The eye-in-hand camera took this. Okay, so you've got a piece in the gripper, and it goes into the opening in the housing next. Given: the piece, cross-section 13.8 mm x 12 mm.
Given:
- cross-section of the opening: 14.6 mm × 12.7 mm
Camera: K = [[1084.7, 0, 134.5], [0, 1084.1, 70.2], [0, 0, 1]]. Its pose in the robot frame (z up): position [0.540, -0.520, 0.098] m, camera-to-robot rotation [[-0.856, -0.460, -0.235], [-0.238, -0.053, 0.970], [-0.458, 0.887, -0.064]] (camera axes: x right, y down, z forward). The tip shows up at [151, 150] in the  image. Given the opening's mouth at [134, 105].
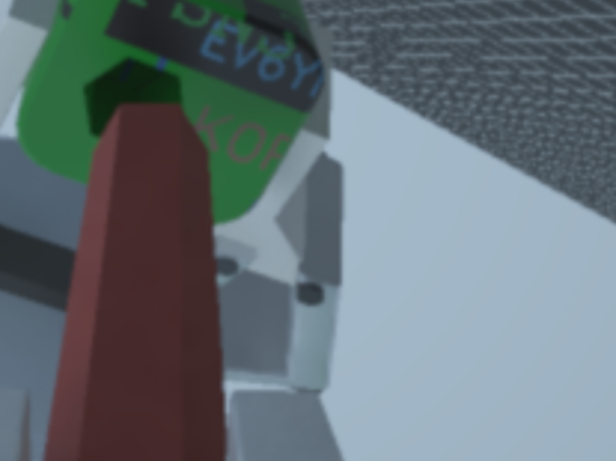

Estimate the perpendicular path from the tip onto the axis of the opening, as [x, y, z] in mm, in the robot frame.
[1.3, 0.7, 1.4]
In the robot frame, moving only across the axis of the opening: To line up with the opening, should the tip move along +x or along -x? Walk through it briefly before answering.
Move right ≈ -1.9 mm, along [-0.85, -0.24, -0.48]
Move to the far side ≈ 0.7 mm, along [-0.53, 0.38, 0.75]
x: -1.9 × -0.85 + 0.7 × -0.53 = 1.2 mm
=> +x
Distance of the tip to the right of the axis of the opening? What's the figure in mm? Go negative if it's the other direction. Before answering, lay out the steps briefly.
Tip at [151, 150], opening at [134, 105]
Gap along the axis ≈ 12.6 mm
Pushed straight in, it lands at [149, 100]
Its miss has a component of 14.9 px right
Scale that way ≈ 7.68 px/mm
Offset = 14.9 / 7.68 = 1.9 mm
=> 1.9
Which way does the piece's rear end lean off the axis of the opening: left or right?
left
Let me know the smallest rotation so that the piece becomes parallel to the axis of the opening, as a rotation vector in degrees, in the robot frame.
[-4, -2, -4]
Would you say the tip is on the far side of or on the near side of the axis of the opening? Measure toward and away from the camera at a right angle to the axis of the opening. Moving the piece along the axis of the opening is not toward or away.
near side
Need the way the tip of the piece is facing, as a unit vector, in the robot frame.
[-0.08, 0.92, -0.39]
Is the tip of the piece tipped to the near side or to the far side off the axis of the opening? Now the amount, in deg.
far side, 6 degrees
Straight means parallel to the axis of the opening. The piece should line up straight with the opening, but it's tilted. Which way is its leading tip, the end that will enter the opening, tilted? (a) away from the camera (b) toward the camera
a
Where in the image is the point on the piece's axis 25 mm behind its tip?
[145, 259]
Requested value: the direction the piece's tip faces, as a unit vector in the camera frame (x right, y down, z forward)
[0.03, -0.36, 0.93]
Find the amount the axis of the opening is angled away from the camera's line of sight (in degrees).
29 degrees
